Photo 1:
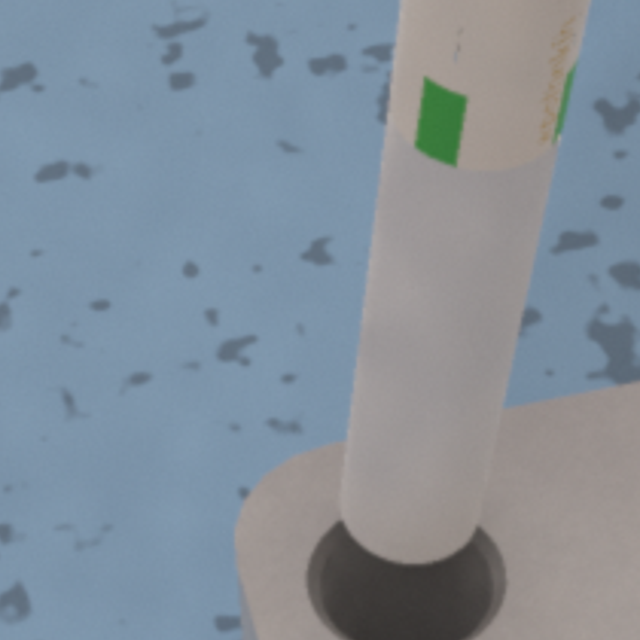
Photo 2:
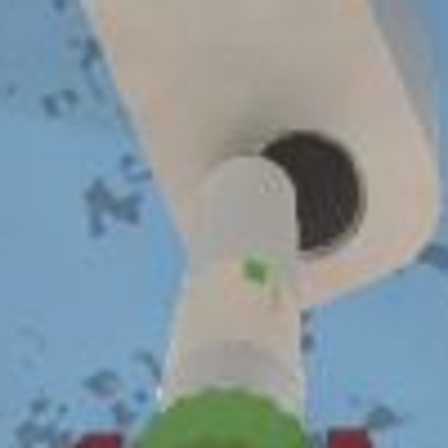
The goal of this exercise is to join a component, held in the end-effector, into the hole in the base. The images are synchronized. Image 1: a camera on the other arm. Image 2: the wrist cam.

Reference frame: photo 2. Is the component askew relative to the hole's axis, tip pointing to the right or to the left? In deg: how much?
Left, 3°
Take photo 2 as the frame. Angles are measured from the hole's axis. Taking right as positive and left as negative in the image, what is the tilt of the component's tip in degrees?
-3°
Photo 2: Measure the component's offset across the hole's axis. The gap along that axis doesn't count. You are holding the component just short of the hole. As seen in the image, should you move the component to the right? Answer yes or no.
Yes
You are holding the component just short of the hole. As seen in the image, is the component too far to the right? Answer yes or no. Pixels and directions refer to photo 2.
No
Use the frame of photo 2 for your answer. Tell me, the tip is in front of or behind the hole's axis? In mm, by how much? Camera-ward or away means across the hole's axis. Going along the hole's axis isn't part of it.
Behind, 2 mm
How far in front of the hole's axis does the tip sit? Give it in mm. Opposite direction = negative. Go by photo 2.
-2
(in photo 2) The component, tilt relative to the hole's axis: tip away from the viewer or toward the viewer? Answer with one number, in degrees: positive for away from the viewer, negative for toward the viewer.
6
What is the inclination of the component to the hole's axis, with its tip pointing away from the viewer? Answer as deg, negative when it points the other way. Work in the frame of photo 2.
6
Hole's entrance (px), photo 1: (406, 577)
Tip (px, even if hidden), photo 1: (408, 510)
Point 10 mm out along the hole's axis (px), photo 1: (407, 509)
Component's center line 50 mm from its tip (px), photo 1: (470, 144)
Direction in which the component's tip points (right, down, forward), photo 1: [-0.04, 0.57, 0.82]
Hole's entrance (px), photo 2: (301, 195)
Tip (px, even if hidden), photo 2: (248, 203)
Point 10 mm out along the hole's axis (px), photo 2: (296, 220)
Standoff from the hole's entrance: 1 mm
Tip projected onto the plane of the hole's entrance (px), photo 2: (248, 201)
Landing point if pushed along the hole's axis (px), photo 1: (408, 516)
